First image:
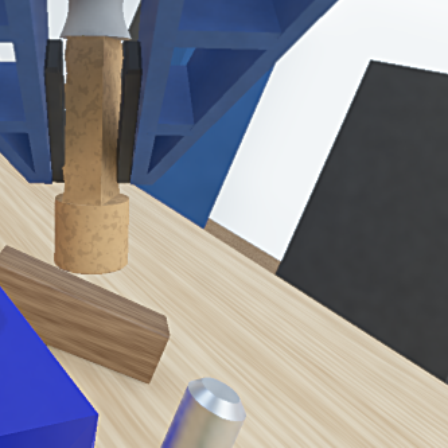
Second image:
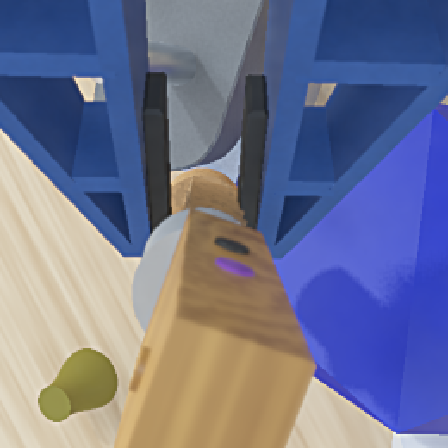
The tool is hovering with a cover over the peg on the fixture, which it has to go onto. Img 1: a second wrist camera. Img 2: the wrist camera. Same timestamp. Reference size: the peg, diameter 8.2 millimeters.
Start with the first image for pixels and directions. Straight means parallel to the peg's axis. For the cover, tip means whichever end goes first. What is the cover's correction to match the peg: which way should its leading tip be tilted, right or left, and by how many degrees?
Left, 21 degrees

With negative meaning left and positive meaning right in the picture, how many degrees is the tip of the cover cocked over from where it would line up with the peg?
21°

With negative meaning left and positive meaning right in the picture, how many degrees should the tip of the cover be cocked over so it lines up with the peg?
-21°

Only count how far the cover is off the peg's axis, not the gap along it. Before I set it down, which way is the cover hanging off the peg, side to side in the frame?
Left

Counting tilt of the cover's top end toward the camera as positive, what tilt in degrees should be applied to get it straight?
-7°

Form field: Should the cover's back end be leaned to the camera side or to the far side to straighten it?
The back end should be leaned 7° to the far side.

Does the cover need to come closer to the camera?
Yes.

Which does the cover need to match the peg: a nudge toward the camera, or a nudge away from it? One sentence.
It needs a nudge toward the camera.

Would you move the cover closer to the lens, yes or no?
Yes
